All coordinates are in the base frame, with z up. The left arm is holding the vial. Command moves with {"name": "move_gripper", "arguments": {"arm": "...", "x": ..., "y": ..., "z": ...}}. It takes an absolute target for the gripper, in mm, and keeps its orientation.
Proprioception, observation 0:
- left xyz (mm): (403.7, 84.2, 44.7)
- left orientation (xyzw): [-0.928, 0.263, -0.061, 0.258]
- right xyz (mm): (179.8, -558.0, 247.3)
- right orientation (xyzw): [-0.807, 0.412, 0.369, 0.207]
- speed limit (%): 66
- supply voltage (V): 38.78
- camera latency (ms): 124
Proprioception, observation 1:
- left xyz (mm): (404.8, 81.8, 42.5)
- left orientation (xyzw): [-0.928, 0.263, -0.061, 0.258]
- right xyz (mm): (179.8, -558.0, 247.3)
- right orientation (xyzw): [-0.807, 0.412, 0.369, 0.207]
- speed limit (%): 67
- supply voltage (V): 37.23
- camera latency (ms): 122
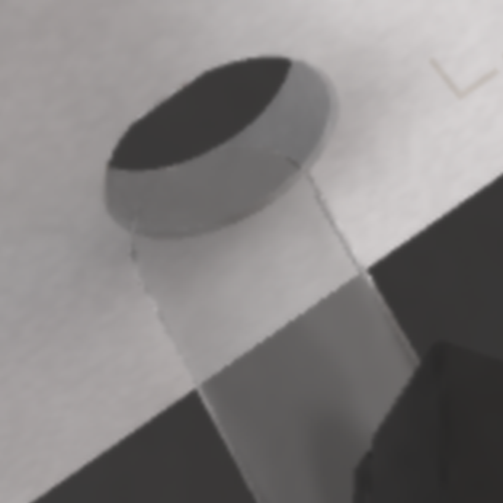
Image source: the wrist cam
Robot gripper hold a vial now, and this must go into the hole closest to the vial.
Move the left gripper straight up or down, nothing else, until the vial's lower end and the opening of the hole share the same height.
{"name": "move_gripper", "arguments": {"arm": "left", "x": 404.8, "y": 81.8, "z": 41.4}}
